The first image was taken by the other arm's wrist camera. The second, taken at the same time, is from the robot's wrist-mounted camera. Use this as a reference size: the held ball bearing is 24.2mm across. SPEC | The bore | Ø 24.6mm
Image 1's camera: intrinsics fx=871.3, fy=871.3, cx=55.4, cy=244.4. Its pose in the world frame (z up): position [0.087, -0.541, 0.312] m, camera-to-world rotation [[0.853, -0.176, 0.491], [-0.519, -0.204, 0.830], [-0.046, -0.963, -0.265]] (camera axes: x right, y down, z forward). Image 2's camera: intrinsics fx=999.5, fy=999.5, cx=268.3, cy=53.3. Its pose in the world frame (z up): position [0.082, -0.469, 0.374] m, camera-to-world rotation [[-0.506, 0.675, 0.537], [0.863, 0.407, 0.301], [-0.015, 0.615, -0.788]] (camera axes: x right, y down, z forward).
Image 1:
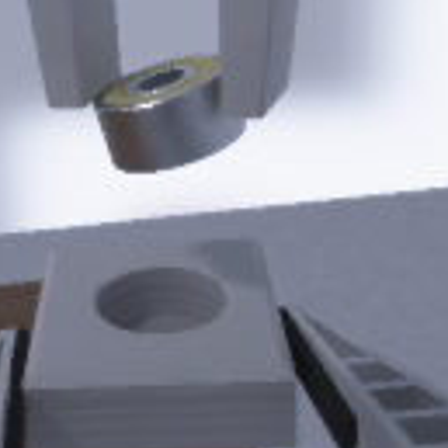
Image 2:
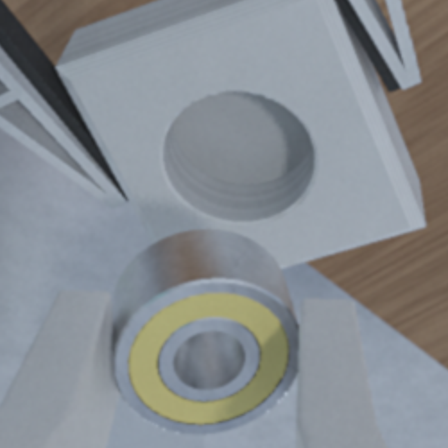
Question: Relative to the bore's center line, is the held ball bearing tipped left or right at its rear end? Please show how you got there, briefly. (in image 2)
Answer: Leading end at [200, 304]
10 mm back along its center line: [208, 352]
If it were straight, that would be at [191, 357]
The difference has a component of 15.8 px right
At about 7.81 px/mm, that's 15.8 / 7.81 = 2.0 mm
Its rear end leans asin(2.0 / 10) = 12° that way, so its leading end points left
Answer: Right
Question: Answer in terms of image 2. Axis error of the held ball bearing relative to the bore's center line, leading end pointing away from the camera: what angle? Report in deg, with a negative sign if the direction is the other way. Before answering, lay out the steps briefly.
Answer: Leading end at [200, 304]
10 mm back along its center line: [208, 352]
If it were straight, that would be at [191, 357]
The difference has a component of 5.9 px closer to the camera
At about 5.91 px/mm, that's 5.9 / 5.91 = 1.0 mm
Its rear end leans asin(1.0 / 10) = 6° that way, so its leading end points farther from the camera
Answer: 6
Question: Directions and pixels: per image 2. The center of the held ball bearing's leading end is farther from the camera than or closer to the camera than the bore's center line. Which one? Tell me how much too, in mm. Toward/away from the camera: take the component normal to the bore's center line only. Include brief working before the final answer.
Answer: Image 2: leading end at [200, 304], bore at [238, 160]
Image 1: leading end at [178, 142], bore at [160, 296]
Let g be the gap along the axis, d the offset away from image 2's camera, and s the offset to the right in image 2
s ≈ -2.1 mm
In image 2 it looks 20.2 mm out along the axis: 0.54 g + 0.84 d + 0.01 s = 20.2
In image 1 it looks 26.7 mm out along the axis: 0.86 g + 0.43 d + 0.27 s = 26.7
Solving: g = 29.0 mm, d = 5.4 mm
Answer: Farther, 5.4 mm
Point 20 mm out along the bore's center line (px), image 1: [155, 199]
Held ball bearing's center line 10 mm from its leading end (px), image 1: [162, 89]
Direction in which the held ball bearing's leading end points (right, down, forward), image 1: [0.32, 0.86, 0.39]
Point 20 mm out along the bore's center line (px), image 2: [226, 236]
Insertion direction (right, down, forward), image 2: [0.06, -0.44, 0.89]
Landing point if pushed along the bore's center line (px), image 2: [221, 186]
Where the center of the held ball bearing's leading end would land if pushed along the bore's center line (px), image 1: [184, 285]
